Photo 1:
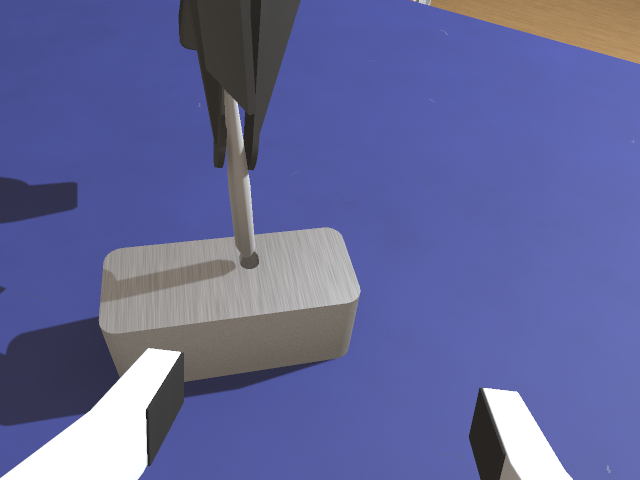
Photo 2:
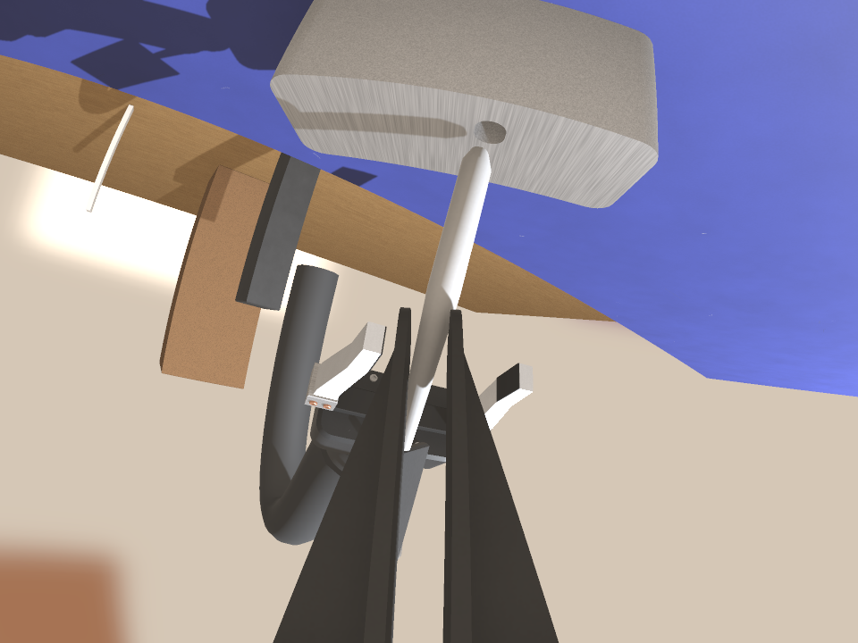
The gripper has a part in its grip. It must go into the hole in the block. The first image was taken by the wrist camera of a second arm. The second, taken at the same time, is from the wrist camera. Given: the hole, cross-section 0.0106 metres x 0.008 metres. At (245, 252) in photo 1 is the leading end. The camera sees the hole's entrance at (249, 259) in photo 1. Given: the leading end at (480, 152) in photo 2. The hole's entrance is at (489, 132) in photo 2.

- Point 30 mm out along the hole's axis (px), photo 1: (247, 206)
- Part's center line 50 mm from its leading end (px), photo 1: (236, 153)
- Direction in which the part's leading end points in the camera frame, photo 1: [-0.04, 0.69, 0.73]
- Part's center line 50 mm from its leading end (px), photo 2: (429, 347)
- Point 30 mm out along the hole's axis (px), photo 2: (467, 240)
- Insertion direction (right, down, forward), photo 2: [0.21, -0.97, 0.09]
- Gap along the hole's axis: 5.8 mm
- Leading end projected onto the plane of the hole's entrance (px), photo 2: (484, 133)
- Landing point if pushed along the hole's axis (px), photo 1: (246, 261)

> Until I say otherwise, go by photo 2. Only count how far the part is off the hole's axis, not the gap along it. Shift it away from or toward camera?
Toward

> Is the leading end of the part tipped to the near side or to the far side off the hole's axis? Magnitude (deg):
0°

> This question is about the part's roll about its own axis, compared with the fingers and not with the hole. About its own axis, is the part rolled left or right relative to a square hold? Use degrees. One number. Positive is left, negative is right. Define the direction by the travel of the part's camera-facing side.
21

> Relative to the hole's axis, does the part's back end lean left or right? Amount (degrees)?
Left, 2°

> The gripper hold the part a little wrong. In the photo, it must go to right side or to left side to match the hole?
Right side

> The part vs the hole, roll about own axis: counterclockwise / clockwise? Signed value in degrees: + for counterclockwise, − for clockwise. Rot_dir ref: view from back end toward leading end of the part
20

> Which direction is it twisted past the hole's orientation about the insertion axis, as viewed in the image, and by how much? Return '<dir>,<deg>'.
counterclockwise,20

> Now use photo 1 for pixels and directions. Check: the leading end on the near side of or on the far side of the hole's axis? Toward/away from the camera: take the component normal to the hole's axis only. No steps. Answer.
Near side

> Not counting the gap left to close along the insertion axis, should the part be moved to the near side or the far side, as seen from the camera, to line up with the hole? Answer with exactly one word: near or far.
far

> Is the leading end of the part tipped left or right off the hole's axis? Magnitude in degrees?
Right, 2°

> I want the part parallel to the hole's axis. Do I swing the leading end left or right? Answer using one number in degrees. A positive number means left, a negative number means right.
2
